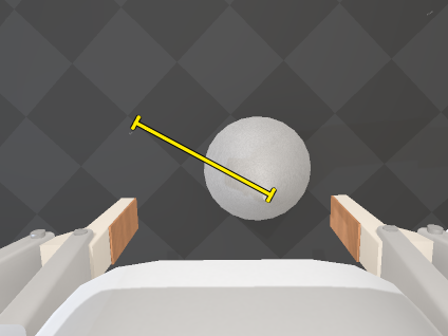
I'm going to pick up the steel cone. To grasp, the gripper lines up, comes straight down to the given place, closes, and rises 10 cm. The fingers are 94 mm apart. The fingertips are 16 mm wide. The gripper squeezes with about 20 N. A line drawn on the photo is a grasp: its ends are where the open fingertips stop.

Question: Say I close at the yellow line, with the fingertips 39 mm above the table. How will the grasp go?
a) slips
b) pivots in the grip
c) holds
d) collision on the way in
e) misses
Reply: d
